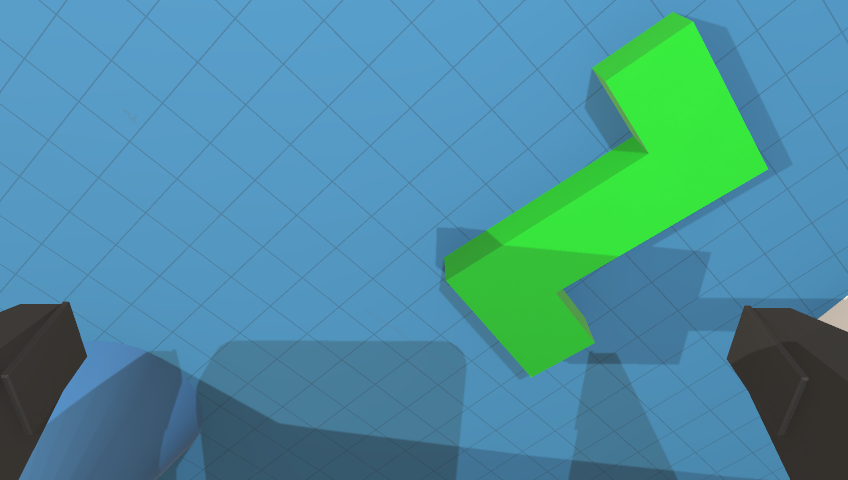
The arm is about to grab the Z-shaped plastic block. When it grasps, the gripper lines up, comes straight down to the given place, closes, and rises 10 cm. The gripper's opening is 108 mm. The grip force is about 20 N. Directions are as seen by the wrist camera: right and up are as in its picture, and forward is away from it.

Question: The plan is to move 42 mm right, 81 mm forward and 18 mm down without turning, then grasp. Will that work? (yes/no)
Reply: no

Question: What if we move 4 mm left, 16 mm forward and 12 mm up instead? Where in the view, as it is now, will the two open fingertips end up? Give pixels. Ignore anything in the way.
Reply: [105, 251] and [669, 255]

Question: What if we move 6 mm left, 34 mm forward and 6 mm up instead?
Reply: [139, 281] and [629, 284]

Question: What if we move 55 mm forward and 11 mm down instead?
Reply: [201, 339] and [625, 341]
